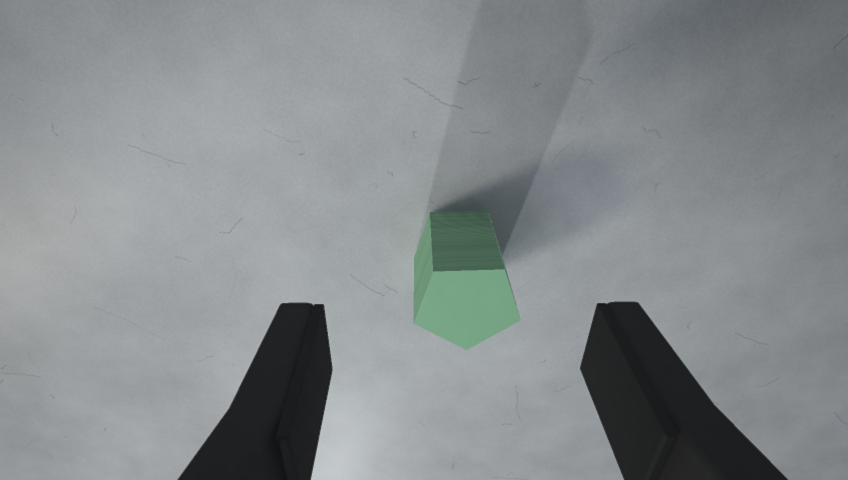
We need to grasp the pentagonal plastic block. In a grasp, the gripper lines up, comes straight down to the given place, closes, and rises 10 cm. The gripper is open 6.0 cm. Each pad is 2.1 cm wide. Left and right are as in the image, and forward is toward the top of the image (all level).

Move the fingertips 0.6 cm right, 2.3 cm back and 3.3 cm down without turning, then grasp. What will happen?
The fingers miss it, and close on air.

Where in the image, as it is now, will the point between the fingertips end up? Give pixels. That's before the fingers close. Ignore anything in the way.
(465, 318)

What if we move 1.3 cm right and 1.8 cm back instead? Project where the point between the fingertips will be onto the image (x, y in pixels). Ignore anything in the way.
(508, 388)

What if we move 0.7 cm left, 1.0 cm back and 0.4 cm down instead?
(427, 353)

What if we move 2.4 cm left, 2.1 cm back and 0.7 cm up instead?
(359, 425)

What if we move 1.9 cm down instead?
(453, 288)

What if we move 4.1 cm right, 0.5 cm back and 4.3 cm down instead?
(576, 251)

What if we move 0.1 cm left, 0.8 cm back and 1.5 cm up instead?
(459, 412)

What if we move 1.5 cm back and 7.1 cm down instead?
(442, 235)
